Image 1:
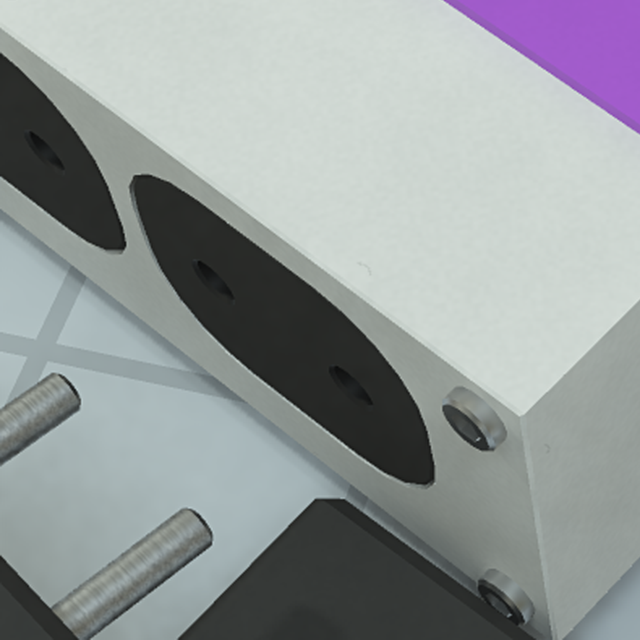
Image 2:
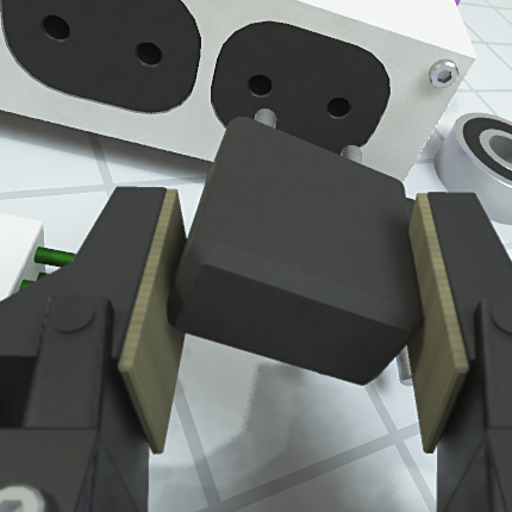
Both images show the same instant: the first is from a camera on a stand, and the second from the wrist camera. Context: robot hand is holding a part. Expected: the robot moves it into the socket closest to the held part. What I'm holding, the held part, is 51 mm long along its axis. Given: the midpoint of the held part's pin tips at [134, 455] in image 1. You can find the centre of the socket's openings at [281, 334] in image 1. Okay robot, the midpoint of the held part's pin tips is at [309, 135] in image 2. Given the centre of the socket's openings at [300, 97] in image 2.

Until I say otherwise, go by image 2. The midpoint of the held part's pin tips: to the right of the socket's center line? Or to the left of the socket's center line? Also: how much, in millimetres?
2 mm right

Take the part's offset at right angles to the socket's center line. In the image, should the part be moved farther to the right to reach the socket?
No

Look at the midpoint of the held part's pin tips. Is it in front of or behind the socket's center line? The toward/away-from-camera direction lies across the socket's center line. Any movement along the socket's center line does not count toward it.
in front

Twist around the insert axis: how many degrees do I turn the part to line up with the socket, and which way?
6.1°, counterclockwise

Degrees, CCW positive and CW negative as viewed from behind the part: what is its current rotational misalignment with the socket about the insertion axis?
-6.1°

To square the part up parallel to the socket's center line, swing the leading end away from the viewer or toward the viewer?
toward

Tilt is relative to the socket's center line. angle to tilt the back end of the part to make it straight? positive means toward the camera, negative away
-6.1°

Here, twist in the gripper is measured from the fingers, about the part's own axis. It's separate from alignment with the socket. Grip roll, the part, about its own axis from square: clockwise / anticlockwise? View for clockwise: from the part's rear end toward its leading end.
clockwise

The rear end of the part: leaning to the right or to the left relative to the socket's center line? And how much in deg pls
2.5° left

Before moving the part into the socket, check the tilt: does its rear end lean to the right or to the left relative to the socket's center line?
left
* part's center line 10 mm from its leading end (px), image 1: [45, 520]
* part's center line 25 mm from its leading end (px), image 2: [302, 211]
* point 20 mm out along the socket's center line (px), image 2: [298, 151]
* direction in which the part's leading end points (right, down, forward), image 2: [0.03, -0.65, 0.76]
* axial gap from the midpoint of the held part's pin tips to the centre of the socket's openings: 19 mm
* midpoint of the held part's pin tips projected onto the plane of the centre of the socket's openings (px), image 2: [309, 84]
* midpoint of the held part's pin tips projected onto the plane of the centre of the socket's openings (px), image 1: [283, 319]
